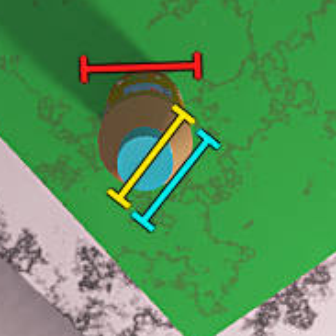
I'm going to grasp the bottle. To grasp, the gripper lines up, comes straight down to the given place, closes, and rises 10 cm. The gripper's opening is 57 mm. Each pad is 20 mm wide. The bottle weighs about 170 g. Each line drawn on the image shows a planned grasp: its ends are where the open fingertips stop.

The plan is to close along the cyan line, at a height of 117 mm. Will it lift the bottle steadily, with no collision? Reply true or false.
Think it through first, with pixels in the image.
Open fingertips: (143, 221) and (208, 139)
Way in: clear.
The fingers overlap it by 20 mm from their tips.
They meet a corner or a slope.
That's too steep for friction to hold.
Answer: false
